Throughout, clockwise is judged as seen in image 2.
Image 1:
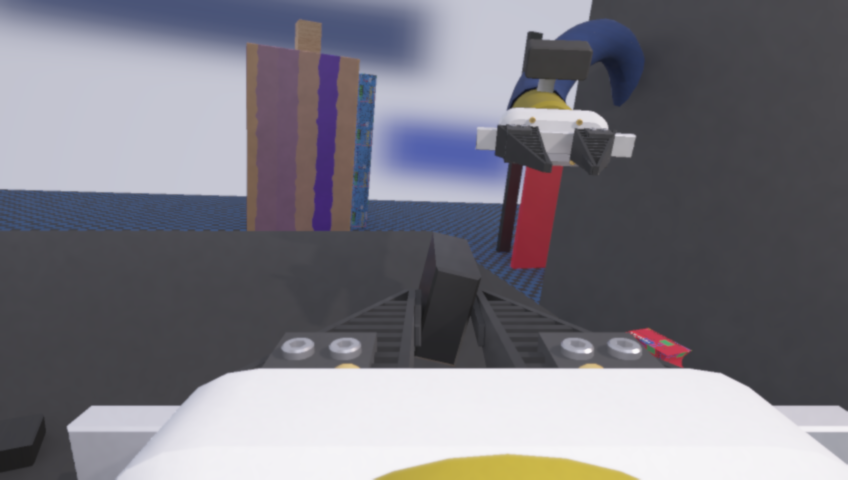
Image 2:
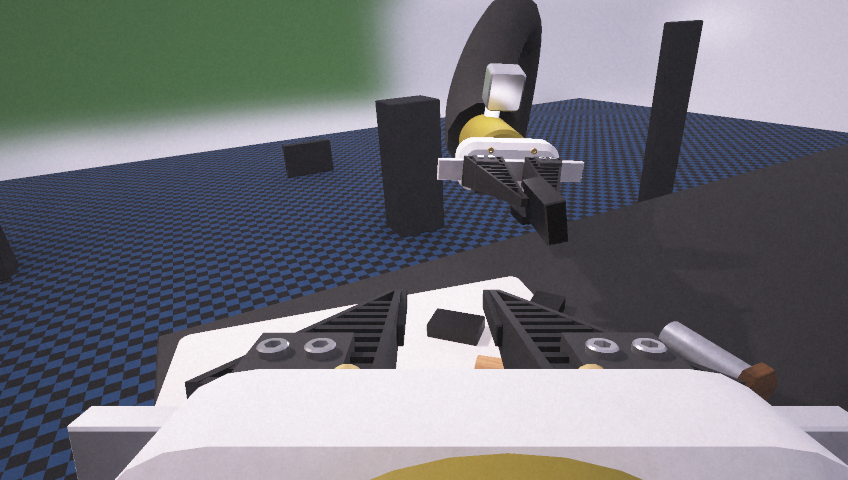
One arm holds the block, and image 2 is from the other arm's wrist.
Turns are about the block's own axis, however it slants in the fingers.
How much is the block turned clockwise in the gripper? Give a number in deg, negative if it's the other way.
-14

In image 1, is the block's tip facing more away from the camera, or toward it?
away
